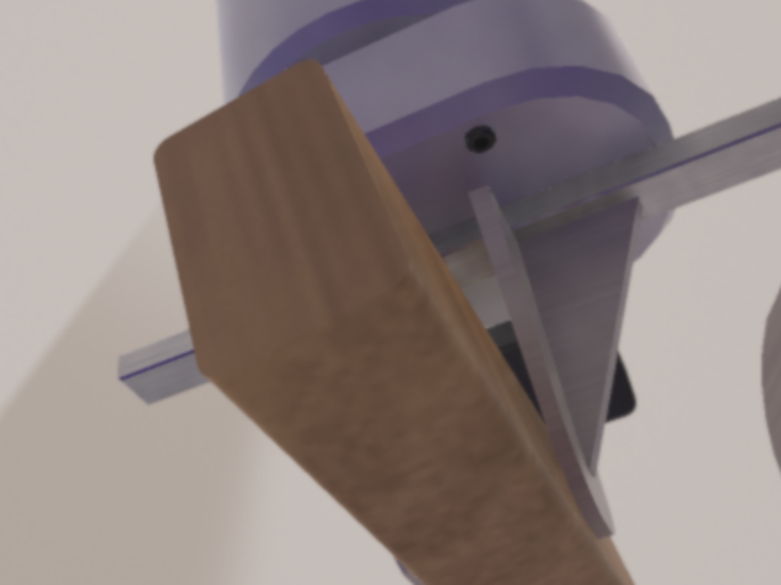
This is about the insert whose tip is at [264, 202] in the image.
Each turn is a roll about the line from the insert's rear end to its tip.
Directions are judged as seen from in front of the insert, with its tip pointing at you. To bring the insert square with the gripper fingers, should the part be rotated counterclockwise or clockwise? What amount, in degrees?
8 degrees clockwise
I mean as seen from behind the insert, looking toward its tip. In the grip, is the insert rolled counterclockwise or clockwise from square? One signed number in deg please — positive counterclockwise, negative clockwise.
-8
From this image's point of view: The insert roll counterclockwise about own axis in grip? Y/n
yes
